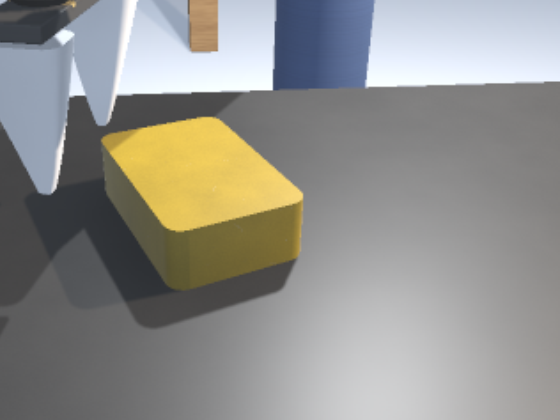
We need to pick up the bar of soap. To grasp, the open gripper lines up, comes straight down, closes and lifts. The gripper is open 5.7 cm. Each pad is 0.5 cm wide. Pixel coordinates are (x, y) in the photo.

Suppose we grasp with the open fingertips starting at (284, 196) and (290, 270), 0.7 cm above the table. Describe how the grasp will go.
It slips out as the fingers close.
